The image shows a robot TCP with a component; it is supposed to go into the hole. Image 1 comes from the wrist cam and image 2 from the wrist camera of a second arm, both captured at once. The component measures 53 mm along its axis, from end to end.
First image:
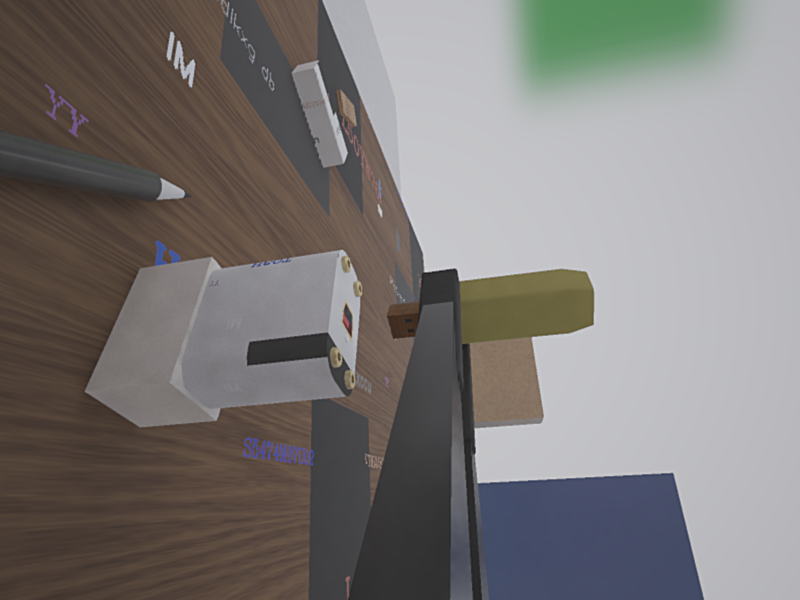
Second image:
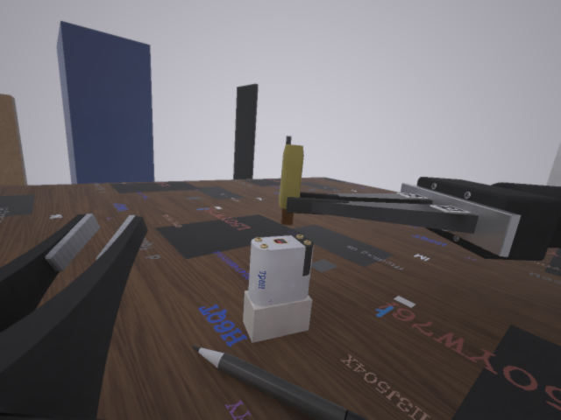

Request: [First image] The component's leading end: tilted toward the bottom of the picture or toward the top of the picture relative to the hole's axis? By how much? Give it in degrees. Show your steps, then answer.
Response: Leading end at [391, 319]
50 mm back along its center line: [576, 299]
If it were straight, that would be at [575, 297]
The difference has a component of 2.4 px toward the bottom of the picture
At about 3.81 px/mm, that's 2.4 / 3.81 = 0.6 mm
Its back end leans asin(0.6 / 50) = 1° that way, so its leading end points toward the top of the picture
Final answer: 1° up

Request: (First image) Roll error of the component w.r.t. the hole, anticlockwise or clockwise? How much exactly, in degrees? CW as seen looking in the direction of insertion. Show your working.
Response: Across its leading end, its midline runs from [388, 308] to [393, 331]
Matched to the hole, that would run from [387, 311] to [394, 327]
So it's rolled about 18° clockwise
Final answer: 18° clockwise

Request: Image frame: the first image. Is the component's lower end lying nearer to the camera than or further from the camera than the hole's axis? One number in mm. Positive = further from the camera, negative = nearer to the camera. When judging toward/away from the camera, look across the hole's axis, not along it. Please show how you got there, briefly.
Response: The first image: leading end at [391, 319], hole at [347, 319]
The second image: leading end at [286, 223], hole at [280, 241]
Let g be the gap along the axis, d the offset away from the first image's camera, and s the offset downward in the first image
s ≈ 1.6 mm
In the first image it looks 12.0 mm out along the axis: 0.96 g + 0.29 d = 12.0
In the second image it looks 3.3 mm across the axis (right is positive): -0.88 d + 0.47 s = 3.3
Solving: g = 13.4 mm, d = -2.9 mm
Final answer: -2.9

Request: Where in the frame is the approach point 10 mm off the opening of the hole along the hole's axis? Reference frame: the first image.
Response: [380, 315]

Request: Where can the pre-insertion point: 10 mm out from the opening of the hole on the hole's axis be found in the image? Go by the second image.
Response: [281, 227]

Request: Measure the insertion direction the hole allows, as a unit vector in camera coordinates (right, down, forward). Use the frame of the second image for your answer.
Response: [-0.08, 0.97, 0.25]

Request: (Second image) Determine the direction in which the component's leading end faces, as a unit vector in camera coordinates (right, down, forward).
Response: [-0.09, 0.97, 0.24]

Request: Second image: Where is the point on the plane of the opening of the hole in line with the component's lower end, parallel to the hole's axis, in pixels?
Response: [284, 241]

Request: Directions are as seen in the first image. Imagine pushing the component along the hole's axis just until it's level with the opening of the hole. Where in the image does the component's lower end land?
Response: [345, 325]
